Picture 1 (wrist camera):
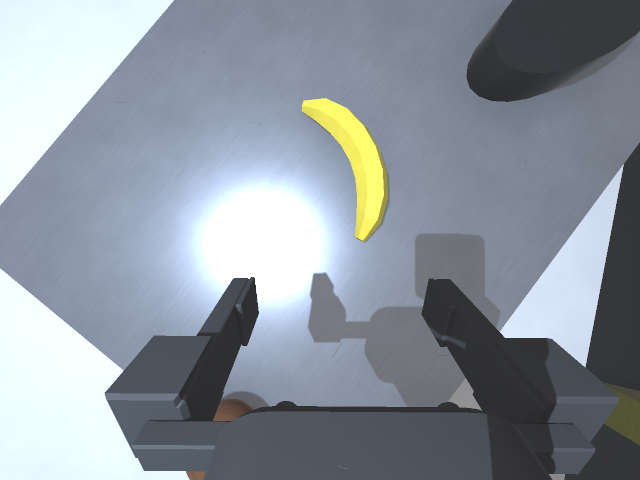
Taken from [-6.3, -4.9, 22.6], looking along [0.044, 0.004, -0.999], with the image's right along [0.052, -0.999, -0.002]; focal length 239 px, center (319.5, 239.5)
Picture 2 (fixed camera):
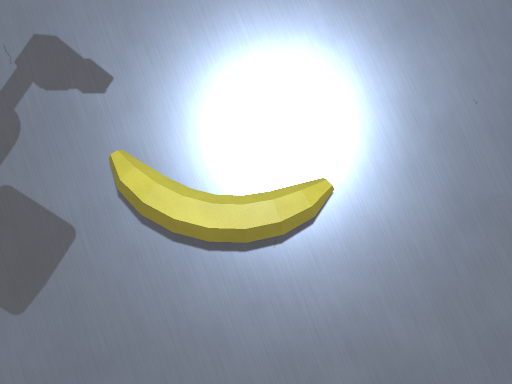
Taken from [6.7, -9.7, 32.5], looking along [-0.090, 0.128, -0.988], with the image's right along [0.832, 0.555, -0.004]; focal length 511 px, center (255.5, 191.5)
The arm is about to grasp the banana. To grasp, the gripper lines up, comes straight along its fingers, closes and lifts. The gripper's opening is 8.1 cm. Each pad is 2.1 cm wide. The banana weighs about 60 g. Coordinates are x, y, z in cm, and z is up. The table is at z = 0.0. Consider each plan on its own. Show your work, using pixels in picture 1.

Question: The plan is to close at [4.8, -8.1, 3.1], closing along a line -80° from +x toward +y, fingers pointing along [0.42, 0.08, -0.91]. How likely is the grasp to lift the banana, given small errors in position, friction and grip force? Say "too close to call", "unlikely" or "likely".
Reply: Open fingertips: [317, 125] and [413, 113]
Their height above the table: 3.1 cm
Way in: clear.
Between the pads: nothing. They close 0.2 cm short of it.
Answer: unlikely

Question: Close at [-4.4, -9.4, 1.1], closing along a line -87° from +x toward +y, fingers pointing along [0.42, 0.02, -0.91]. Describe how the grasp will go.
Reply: Open fingertips: [325, 232] and [415, 232]
Their height above the table: 1.1 cm
Way in: clear.
The fingers overlap it by 0.3 cm from their tips.
They meet a corner or a slope.
That's too steep for friction to hold.
Answer: It slips out of the fingers as they lift.

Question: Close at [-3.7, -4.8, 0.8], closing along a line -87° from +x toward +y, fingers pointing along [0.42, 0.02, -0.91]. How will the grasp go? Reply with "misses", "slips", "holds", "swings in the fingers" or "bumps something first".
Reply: Open fingertips: [276, 222] and [364, 223]
Their height above the table: 0.8 cm
Way in: a finger hits the banana at [377, 219].
Answer: bumps something first

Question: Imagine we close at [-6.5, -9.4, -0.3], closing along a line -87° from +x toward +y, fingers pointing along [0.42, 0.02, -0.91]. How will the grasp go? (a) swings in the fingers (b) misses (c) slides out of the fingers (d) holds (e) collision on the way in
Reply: Open fingertips: [323, 255] and [408, 255]
Their height above the table: -0.3 cm
Way in: a finger hits the table at [321, 268].
Answer: e

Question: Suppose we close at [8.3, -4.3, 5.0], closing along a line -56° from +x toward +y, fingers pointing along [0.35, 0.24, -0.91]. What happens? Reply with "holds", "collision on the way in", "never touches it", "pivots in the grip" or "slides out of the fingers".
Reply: Open fingertips: [276, 85] and [367, 31]
Their height above the table: 5.0 cm
Way in: clear.
Between the pads: nothing. They close 4.9 cm to the side of it.
Answer: never touches it
